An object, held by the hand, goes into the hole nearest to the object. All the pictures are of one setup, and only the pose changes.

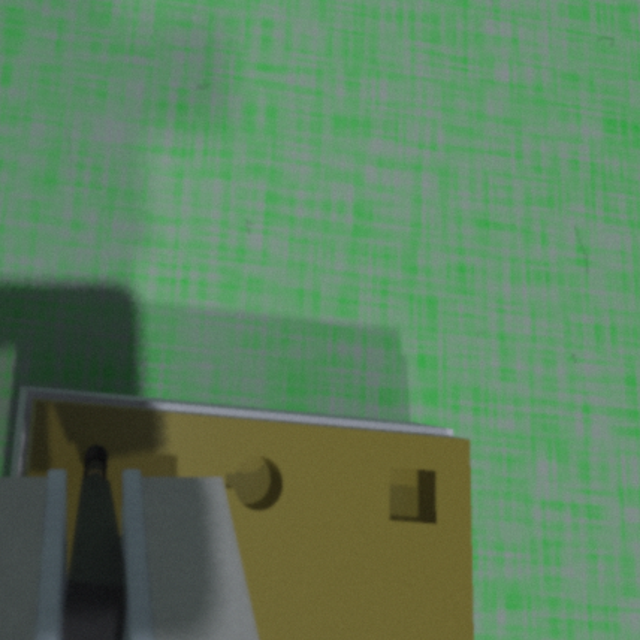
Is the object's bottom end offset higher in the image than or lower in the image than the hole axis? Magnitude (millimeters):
1 mm lower
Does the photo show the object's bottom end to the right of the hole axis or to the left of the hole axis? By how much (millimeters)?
1 mm left
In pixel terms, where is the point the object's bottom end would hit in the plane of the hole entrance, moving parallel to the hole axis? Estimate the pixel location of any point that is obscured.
[88, 474]

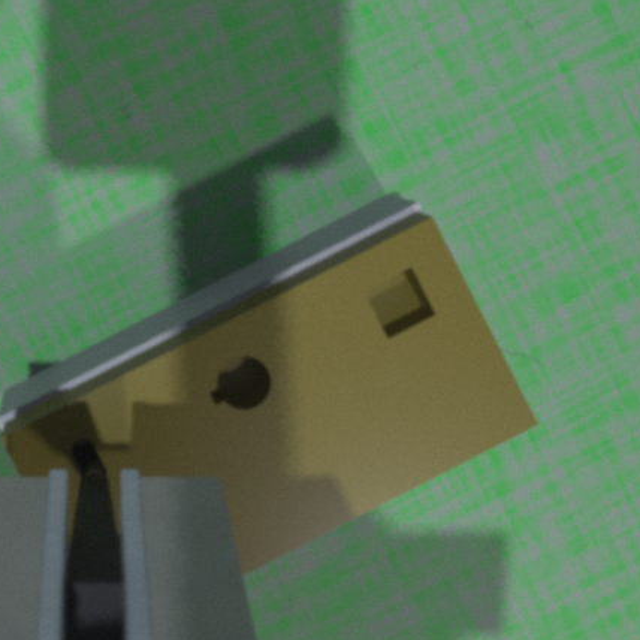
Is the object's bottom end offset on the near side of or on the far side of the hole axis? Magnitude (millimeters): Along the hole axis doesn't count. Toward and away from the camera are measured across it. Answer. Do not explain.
2 mm to the far side
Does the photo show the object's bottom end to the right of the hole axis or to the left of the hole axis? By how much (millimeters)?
1 mm right
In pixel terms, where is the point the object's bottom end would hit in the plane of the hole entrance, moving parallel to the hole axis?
[94, 472]

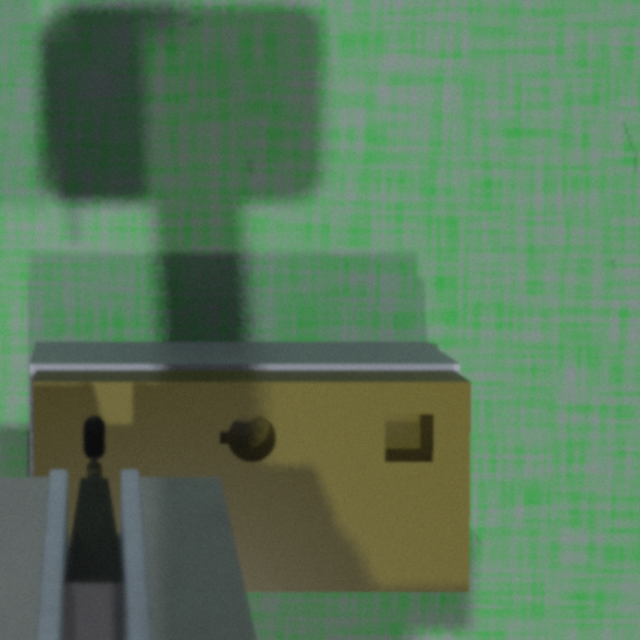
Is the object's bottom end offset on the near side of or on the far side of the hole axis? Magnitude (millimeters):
0 mm
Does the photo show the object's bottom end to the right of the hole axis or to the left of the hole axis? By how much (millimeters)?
0 mm
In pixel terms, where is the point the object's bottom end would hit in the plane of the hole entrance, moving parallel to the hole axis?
[94, 438]

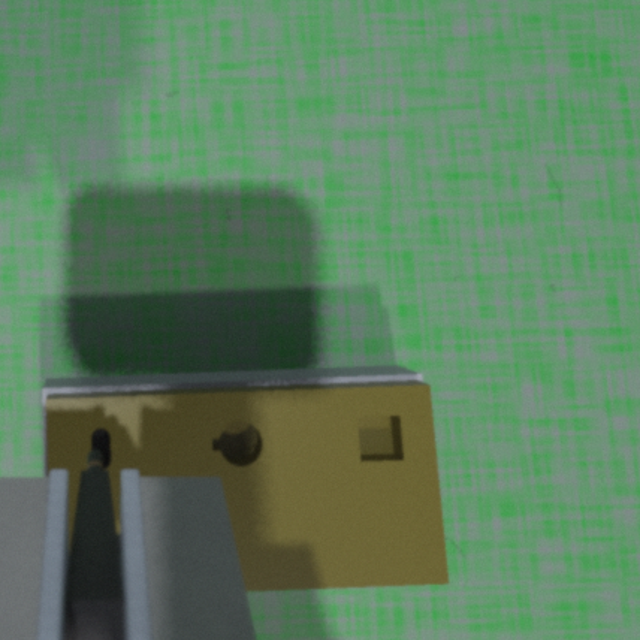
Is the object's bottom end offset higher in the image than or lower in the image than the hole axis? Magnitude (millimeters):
5 mm higher
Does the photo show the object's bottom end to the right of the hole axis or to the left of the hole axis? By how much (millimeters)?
1 mm left
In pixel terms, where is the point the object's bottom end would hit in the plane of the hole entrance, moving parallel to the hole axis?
[96, 422]

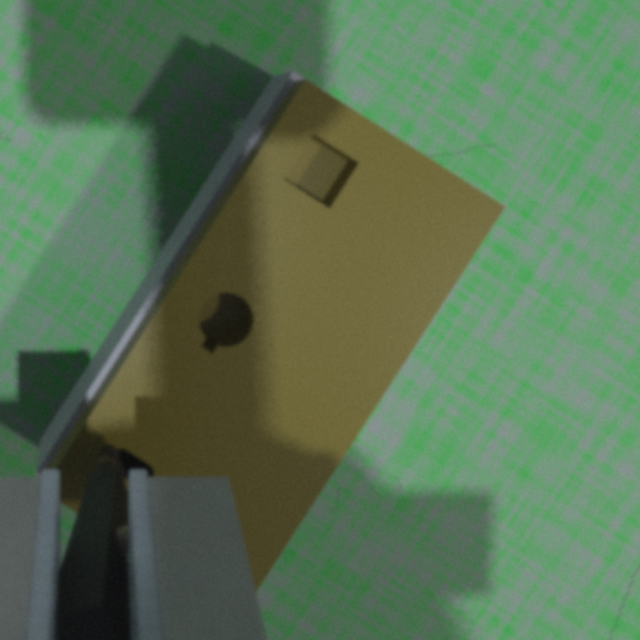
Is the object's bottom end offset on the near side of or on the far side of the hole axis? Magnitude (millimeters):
2 mm to the near side
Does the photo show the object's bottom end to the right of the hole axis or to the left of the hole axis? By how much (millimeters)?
3 mm left
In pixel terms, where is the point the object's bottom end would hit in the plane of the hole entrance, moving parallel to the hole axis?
[112, 456]

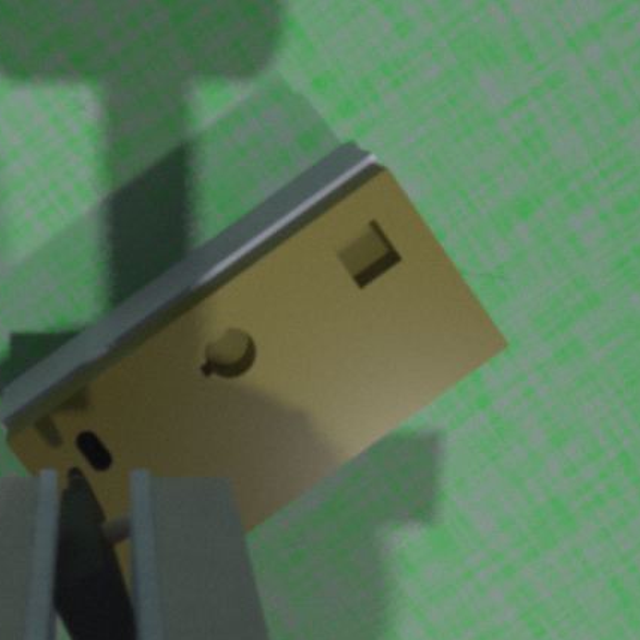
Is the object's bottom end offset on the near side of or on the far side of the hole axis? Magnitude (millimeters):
1 mm to the far side
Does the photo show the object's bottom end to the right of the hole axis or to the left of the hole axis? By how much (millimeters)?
2 mm left
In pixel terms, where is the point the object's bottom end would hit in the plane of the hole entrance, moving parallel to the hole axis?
[79, 461]
